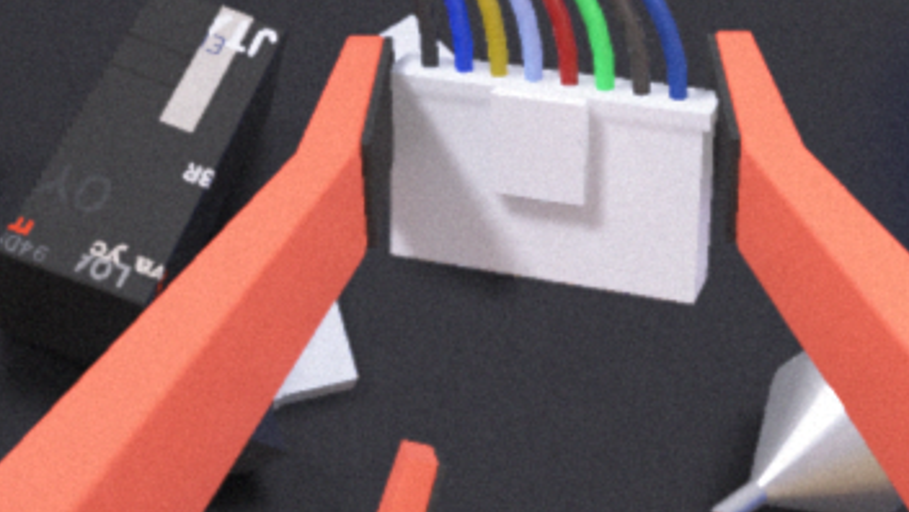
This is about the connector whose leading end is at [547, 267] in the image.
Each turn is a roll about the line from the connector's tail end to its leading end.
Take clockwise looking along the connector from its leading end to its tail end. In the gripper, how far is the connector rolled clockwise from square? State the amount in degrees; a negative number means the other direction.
-18

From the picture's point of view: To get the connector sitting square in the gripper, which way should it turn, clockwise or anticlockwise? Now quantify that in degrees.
18° anticlockwise
